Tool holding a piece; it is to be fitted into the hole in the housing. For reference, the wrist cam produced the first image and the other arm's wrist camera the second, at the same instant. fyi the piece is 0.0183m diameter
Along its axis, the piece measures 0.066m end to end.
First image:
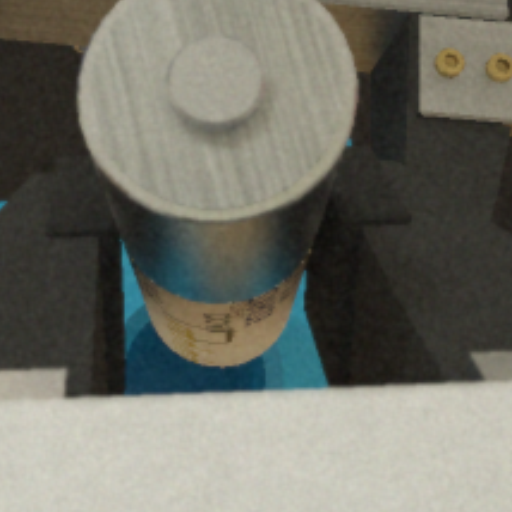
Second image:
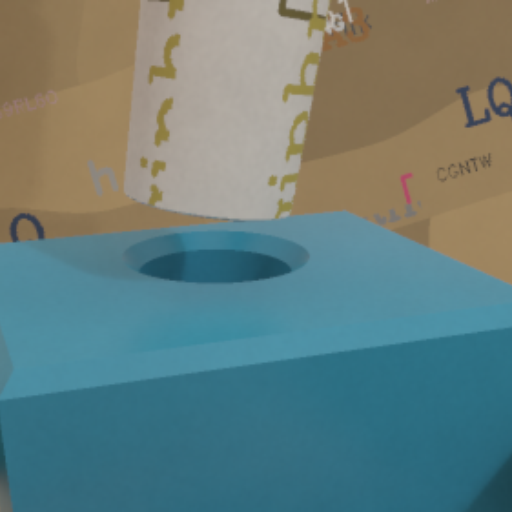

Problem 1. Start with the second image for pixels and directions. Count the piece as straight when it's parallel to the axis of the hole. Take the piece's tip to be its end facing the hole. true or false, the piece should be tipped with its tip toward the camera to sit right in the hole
false
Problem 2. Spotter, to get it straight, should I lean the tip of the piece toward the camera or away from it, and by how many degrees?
Away from the camera, 3°
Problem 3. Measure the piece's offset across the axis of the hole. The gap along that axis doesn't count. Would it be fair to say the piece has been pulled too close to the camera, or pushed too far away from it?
pulled
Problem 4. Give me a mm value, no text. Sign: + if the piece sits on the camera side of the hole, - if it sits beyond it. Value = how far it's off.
9
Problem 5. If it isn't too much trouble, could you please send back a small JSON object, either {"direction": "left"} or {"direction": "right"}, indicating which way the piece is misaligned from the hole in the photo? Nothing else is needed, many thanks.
{"direction": "left"}
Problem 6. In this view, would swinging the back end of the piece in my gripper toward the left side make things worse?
No
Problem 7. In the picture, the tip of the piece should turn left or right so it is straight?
right
